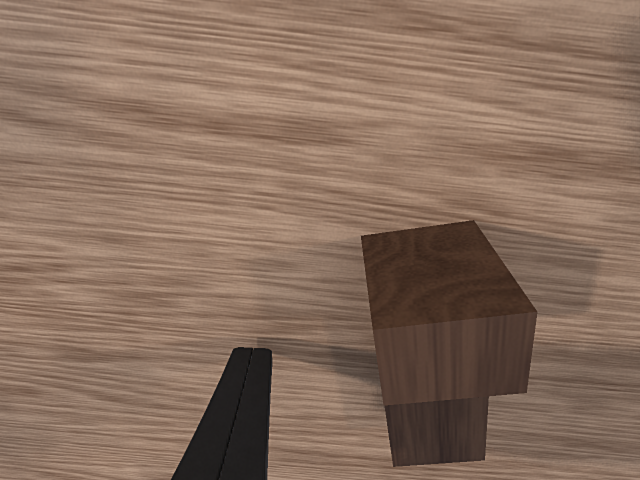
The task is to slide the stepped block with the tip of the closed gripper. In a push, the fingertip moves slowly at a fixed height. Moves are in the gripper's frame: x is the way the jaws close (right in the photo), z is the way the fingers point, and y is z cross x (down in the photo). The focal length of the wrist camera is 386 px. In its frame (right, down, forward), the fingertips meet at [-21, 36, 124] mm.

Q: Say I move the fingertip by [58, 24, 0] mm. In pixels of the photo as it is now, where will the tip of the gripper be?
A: [422, 410]

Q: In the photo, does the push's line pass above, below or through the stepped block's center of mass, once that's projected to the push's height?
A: Below it

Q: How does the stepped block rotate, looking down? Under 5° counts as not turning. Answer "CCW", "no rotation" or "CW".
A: CCW

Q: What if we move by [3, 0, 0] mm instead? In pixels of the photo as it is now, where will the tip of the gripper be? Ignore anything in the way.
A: [264, 353]

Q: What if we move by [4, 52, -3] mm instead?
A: [268, 458]

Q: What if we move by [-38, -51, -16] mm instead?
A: [54, 234]

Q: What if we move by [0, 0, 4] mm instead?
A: [256, 345]

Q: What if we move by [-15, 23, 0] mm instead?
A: [215, 399]
